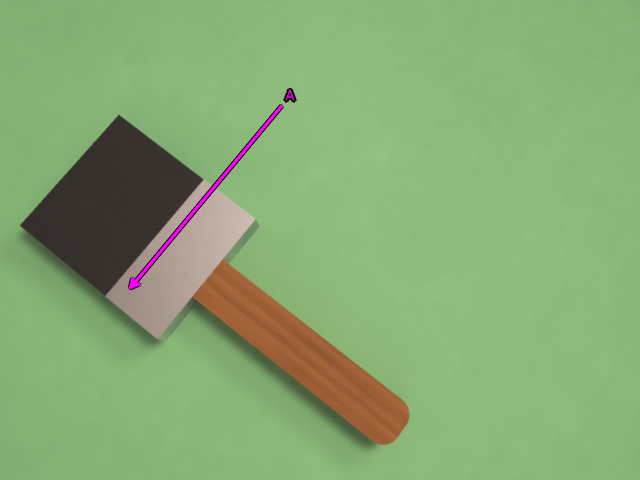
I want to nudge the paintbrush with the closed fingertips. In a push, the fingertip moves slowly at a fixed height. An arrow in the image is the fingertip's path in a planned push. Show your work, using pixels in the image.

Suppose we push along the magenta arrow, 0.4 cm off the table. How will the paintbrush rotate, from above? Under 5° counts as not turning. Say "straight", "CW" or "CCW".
Center of mass: (195, 267)
Path: (281, 106) to (130, 287)
Looking along the push, its line passes 1.5 cm right of the center of mass.
Pushing on the right turns it counterclockwise.
Answer: CCW
